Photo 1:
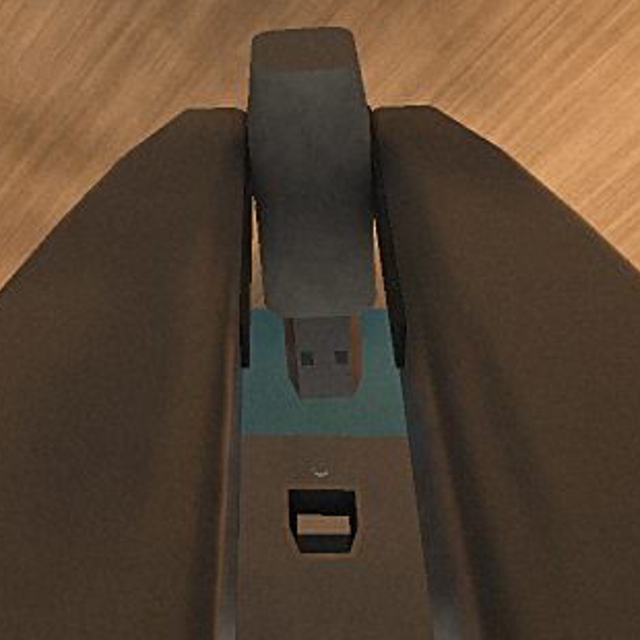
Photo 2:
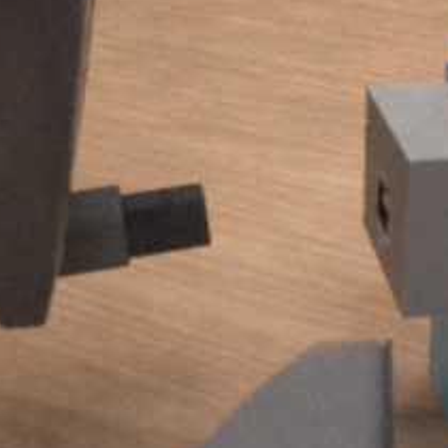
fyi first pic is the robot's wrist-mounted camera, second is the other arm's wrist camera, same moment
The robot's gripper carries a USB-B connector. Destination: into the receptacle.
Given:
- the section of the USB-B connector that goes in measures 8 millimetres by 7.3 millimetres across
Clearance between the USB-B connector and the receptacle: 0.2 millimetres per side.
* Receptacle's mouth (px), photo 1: [323, 520]
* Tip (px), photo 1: [325, 371]
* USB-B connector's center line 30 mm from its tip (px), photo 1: [309, 135]
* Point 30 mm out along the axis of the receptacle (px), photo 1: [324, 346]
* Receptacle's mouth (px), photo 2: [383, 205]
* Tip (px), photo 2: [206, 211]
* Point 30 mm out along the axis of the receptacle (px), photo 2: [187, 218]
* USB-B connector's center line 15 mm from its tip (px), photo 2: [104, 227]
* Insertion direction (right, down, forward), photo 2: [0.98, -0.06, 0.18]
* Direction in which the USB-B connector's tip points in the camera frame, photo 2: [0.97, -0.15, 0.19]
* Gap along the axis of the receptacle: 27 mm
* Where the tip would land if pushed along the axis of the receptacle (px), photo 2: [383, 199]
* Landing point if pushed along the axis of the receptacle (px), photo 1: [323, 528]
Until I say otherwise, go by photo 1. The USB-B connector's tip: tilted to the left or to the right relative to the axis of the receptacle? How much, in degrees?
Right, 3.3 degrees
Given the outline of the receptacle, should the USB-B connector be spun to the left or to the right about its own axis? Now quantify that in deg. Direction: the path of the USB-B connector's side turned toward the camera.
0.0 degrees
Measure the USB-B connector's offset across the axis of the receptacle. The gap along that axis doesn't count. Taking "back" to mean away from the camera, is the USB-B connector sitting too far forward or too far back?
too far forward
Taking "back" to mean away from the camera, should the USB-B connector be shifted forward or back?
back
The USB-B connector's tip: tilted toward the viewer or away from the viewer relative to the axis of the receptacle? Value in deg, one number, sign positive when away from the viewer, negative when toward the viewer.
-4.0
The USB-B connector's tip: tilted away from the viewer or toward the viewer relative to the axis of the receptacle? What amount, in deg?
Toward, 4.0 degrees
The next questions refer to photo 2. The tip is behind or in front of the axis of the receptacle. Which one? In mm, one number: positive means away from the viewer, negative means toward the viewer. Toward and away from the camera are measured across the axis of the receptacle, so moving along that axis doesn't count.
0
